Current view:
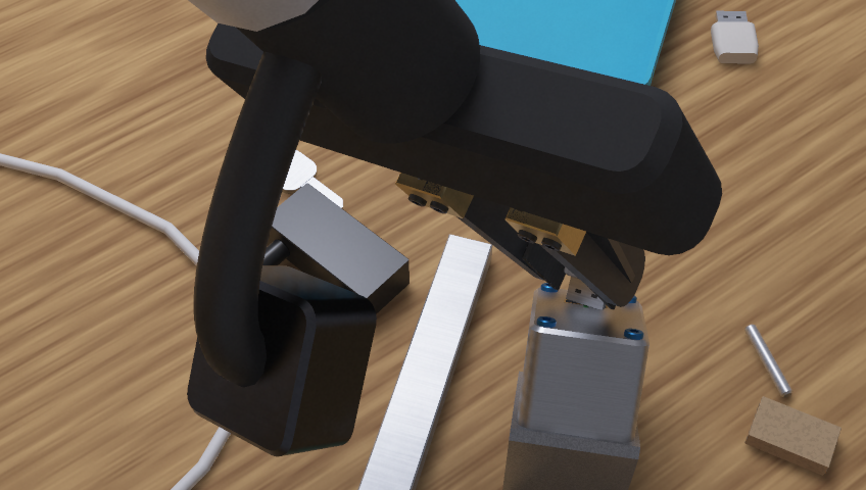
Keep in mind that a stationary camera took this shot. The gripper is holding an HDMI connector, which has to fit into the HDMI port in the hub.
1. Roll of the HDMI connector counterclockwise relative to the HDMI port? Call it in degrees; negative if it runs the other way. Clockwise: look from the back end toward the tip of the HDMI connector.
-21

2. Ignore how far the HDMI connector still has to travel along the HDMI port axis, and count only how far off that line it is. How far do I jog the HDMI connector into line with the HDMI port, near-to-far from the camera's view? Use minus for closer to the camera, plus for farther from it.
+3.7 mm

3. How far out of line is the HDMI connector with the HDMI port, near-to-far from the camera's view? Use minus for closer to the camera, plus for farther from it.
-3.7 mm

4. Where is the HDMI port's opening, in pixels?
(585, 303)

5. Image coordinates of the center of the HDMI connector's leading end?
(585, 304)

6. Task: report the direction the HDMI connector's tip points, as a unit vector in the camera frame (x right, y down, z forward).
[-0.19, 0.96, 0.23]

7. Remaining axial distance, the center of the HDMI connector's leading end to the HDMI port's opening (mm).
0.7 mm

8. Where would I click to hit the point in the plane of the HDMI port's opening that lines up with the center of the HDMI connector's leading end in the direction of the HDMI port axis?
(585, 305)

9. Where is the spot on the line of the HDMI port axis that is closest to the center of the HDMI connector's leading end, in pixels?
(586, 301)
